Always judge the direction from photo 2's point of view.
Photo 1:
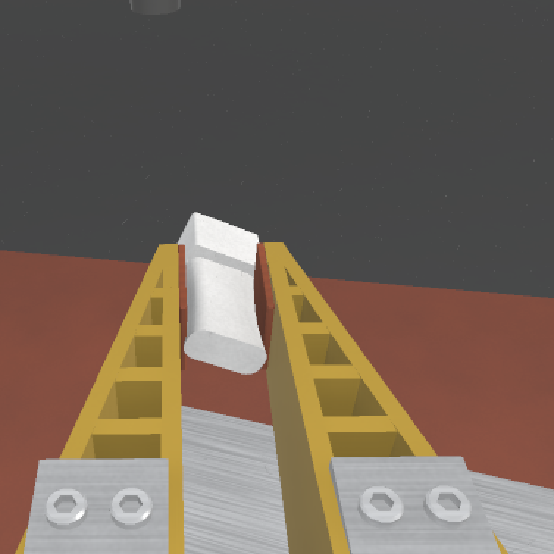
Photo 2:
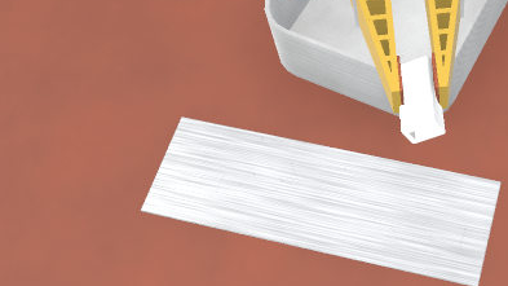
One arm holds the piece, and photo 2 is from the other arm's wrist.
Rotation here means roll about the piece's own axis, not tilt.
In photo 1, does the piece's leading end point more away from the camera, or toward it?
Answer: away
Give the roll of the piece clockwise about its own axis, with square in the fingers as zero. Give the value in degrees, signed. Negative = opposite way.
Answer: -23.5
